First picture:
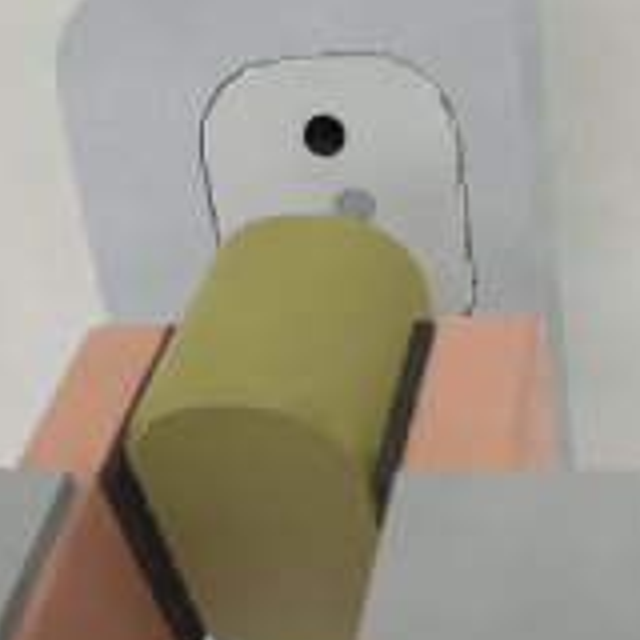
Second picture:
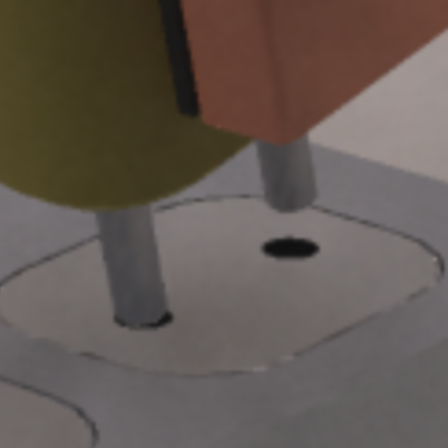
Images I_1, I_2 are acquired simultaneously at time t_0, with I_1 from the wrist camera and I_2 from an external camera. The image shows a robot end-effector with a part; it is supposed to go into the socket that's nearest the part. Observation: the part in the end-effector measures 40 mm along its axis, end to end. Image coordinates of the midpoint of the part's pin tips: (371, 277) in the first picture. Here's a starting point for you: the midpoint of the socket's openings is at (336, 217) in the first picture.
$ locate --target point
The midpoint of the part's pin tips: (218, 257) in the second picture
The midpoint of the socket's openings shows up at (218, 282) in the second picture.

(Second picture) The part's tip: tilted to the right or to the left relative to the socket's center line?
Right
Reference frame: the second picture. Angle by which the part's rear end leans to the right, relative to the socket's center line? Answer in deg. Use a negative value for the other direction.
-8.5
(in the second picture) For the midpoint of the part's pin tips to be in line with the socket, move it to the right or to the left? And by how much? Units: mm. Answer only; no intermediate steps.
0 mm
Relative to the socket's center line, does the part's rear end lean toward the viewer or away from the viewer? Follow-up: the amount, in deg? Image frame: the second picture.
8.6° toward
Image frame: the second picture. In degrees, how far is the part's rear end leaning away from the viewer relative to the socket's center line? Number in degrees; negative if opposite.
-8.6
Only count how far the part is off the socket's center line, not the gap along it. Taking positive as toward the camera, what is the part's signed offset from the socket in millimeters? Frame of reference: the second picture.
+7 mm
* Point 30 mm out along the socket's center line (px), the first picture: (253, 341)
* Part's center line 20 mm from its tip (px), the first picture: (329, 402)
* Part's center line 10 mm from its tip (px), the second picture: (199, 151)
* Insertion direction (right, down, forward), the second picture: [0.01, 0.89, 0.46]
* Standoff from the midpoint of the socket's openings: 5 mm
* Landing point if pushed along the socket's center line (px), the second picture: (218, 315)
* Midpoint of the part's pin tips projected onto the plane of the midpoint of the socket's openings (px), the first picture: (381, 259)
